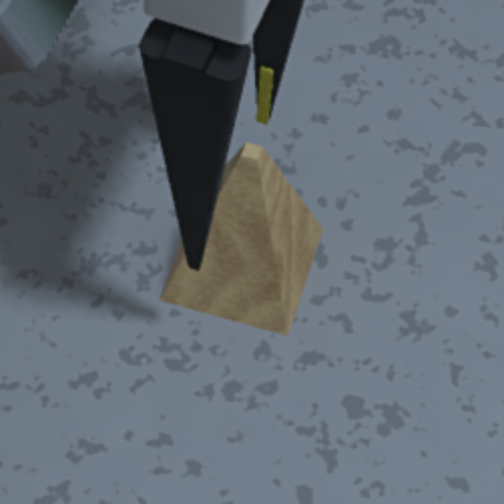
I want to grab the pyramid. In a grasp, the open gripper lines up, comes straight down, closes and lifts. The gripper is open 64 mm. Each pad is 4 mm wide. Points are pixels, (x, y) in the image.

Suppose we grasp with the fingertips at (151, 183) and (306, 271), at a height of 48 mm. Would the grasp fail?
Yes
